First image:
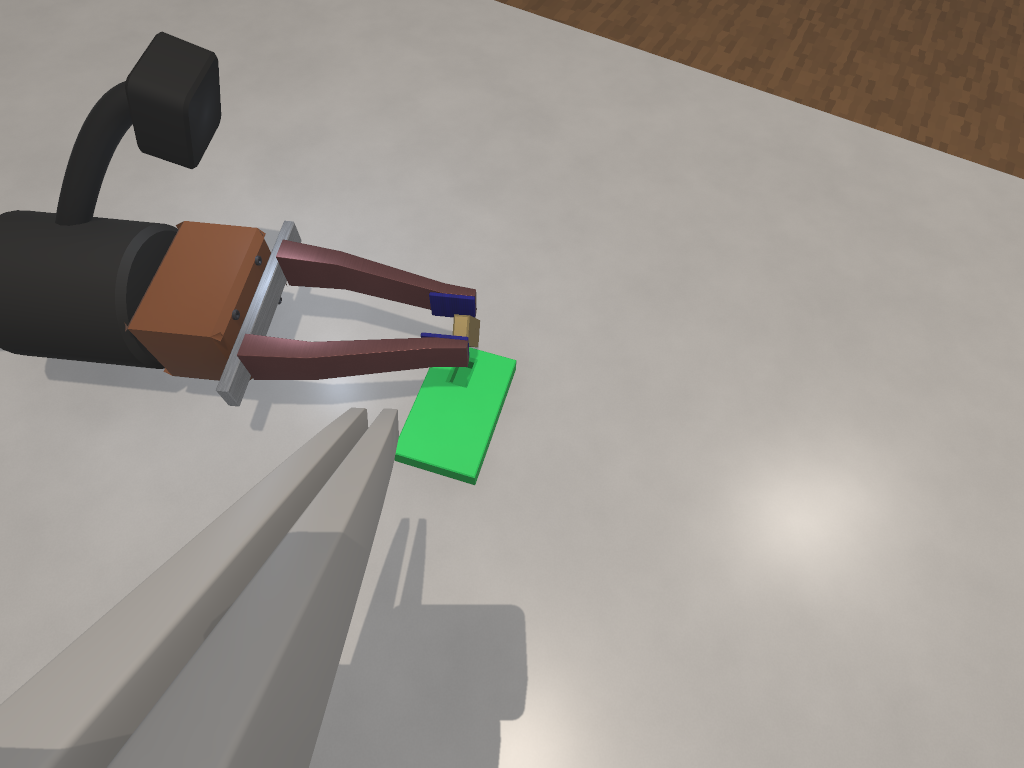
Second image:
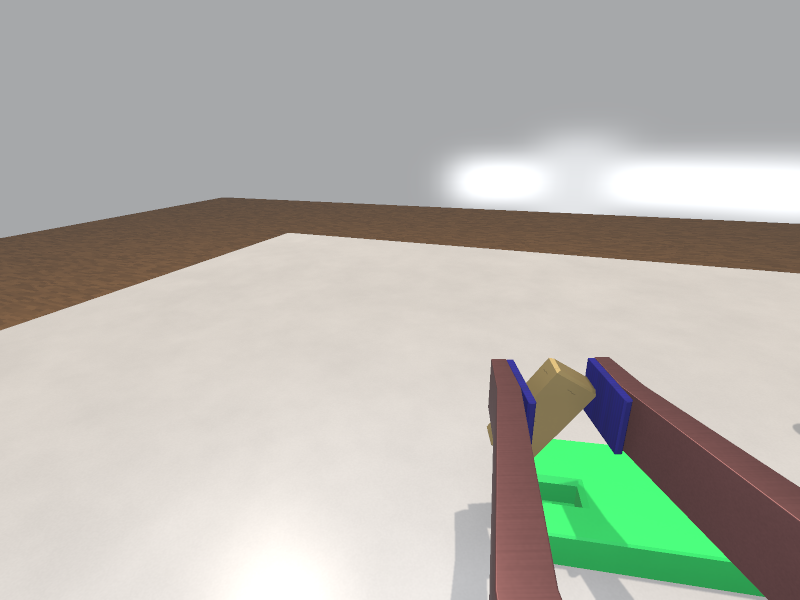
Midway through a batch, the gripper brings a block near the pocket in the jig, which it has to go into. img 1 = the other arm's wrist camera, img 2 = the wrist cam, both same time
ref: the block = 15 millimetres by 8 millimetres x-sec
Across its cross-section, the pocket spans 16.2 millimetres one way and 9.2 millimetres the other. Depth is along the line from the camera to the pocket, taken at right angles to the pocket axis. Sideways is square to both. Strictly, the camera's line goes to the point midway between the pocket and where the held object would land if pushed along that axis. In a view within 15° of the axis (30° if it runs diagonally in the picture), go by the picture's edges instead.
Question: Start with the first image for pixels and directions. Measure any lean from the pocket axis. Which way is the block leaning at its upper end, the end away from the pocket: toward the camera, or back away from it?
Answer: Toward the camera

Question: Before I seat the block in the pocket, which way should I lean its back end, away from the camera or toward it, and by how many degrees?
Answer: Away from the camera, by 31 degrees.

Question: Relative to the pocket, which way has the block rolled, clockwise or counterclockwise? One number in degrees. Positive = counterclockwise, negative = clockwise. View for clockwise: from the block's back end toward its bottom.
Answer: 11

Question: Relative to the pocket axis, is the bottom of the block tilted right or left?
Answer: Right

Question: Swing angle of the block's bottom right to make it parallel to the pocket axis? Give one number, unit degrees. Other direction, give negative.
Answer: -11

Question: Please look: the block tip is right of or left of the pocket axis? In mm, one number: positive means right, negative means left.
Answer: 7.2

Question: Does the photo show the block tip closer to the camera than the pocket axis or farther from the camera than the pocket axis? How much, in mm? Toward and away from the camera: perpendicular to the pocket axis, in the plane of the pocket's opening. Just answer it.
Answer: Farther, 15.0 mm

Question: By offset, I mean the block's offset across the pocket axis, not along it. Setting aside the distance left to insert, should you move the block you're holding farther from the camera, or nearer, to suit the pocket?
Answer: Nearer
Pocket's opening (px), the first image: (461, 370)
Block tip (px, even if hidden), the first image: (472, 333)
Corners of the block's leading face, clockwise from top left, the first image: (467, 321), (478, 322), (477, 345), (466, 344)
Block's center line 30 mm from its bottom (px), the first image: (461, 330)
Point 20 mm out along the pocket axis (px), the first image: (460, 351)
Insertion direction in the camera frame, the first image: [-0.03, 0.49, 0.87]
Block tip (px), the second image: (505, 446)
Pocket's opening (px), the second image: (554, 489)
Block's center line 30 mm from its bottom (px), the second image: (566, 382)
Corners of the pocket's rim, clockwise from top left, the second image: (527, 476), (577, 482), (583, 503), (530, 496)
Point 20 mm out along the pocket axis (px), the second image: (561, 439)
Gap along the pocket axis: 14.4 mm
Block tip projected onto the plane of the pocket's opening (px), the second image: (502, 480)
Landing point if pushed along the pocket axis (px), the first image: (473, 347)
